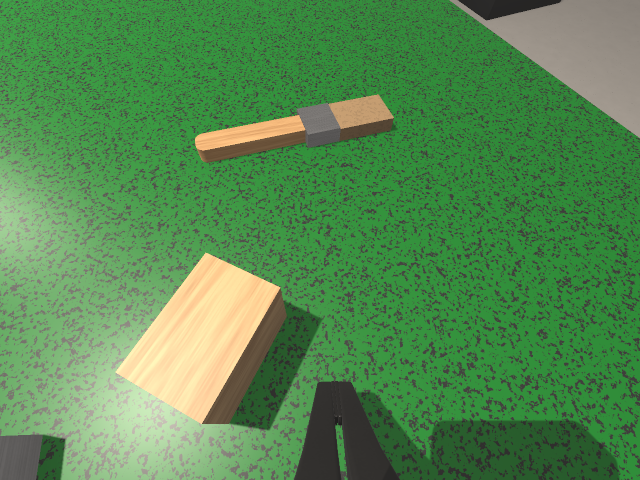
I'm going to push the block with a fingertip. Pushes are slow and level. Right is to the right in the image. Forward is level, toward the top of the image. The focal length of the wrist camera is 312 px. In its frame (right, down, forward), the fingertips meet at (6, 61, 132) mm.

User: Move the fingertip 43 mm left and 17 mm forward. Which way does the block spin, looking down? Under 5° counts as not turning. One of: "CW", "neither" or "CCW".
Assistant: neither

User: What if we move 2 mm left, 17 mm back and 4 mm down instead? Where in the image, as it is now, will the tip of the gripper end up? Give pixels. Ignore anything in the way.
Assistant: (328, 431)

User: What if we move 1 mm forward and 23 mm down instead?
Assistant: (331, 388)
